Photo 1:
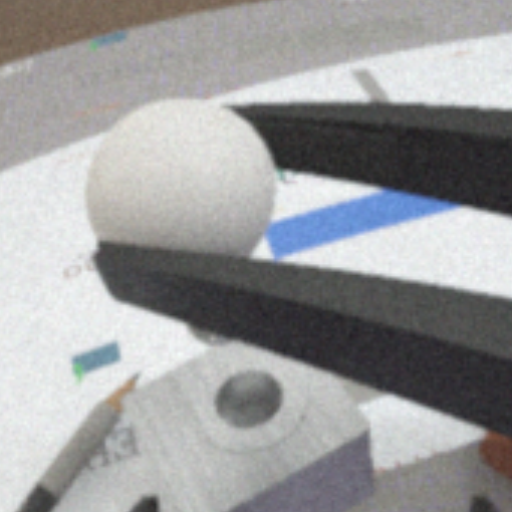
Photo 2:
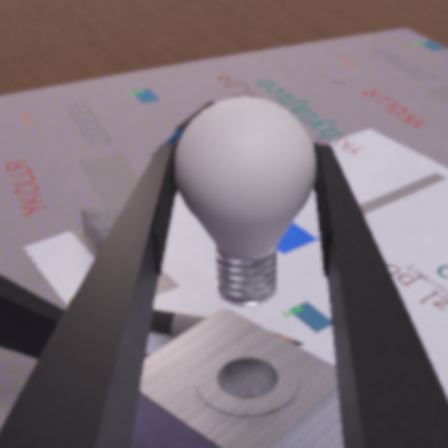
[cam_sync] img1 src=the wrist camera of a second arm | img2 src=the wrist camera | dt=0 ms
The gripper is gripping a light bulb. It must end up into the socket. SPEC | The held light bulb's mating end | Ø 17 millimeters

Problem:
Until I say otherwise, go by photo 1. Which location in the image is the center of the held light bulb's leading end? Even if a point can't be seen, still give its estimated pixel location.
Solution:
[221, 318]
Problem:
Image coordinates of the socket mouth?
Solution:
[248, 398]
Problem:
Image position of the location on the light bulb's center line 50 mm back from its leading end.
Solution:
[164, 142]
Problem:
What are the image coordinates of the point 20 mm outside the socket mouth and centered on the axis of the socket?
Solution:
[233, 353]
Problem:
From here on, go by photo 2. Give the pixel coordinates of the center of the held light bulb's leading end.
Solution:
[246, 289]
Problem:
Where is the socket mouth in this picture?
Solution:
[247, 377]
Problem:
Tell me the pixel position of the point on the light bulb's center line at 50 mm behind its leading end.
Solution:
[244, 124]
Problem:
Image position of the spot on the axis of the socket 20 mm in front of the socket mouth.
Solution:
[246, 326]
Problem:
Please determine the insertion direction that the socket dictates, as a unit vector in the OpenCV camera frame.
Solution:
[0.00, 0.90, 0.43]
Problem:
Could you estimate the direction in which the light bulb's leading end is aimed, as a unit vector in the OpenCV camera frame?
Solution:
[0.00, 0.90, 0.43]
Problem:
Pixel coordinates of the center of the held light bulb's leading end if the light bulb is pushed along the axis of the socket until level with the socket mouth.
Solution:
[248, 377]
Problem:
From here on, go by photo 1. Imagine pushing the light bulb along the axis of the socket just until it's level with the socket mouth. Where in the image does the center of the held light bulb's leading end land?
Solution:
[248, 397]
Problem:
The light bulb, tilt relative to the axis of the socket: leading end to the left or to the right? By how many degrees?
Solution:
0 degrees
